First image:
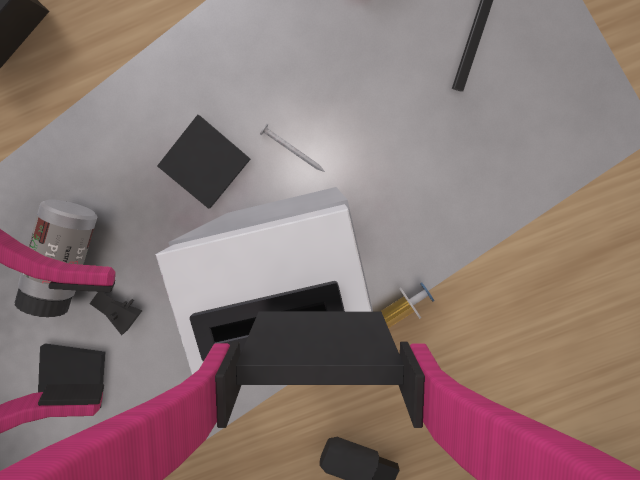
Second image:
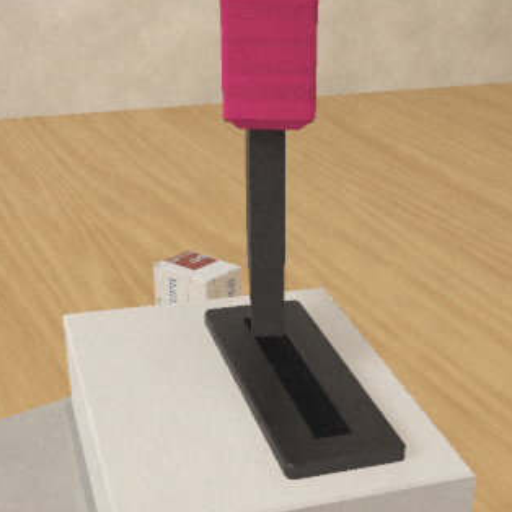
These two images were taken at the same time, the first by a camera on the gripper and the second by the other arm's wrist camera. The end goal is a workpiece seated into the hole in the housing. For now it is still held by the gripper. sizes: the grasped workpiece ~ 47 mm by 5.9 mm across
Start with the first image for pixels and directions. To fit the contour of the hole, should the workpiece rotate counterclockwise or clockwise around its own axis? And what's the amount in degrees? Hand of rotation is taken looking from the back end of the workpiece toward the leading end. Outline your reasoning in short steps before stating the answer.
Across its leading end, its midline runs from (258, 318) to (381, 318)
Matched to the hole, that would run from (260, 332) to (379, 305)
So it's rolled about 13° clockwise
=> 13° counterclockwise
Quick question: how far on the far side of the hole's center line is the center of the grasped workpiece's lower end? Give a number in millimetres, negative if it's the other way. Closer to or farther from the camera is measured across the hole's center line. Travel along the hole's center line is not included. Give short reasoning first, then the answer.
The first image: leading end at (320, 318), hole at (268, 323)
The second image: leading end at (263, 284), hole at (294, 369)
Let g be the gap along the axis, d the offset away from the first image's camera, and s the offset to the right in the first image
s ≈ 19.6 mm
In the first image it looks -7.3 mm out along the axis: 0.36 g + 0.92 d - 0.14 s = -7.3
In the second image it looks 17.1 mm out along the axis: 0.88 g - 0.05 d + 0.47 s = 17.1
Solving: g = 8.5 mm, d = -8.3 mm
=> -8.3
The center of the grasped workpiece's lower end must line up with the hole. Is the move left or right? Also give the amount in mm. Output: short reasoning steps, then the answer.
Leading end at (320, 318), hole at (268, 323)
Gap along the axis ≈ 8.4 mm
Pushed straight in, it lands at (319, 311)
Its miss has a component of 48.5 px right
Scale that way ≈ 2.47 px/mm
Offset = 48.5 / 2.47 = 19.6 mm
=> 19.6 mm left
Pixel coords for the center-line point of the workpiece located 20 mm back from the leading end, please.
(320, 338)
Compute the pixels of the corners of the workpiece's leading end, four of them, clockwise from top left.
(258, 311), (381, 311), (380, 325), (259, 325)
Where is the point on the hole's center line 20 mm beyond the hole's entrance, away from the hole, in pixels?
(262, 342)
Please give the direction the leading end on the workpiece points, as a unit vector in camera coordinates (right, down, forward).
[0.00, -0.16, 0.99]
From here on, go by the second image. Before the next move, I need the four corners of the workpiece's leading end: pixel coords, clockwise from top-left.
(246, 241), (273, 241), (284, 336), (251, 337)
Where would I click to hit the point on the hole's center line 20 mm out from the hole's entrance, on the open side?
(295, 271)
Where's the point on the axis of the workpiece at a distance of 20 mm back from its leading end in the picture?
(263, 188)
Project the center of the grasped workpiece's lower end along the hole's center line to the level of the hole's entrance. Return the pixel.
(264, 322)
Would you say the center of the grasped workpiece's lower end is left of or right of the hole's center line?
left
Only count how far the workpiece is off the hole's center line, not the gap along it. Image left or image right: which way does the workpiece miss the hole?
Image left
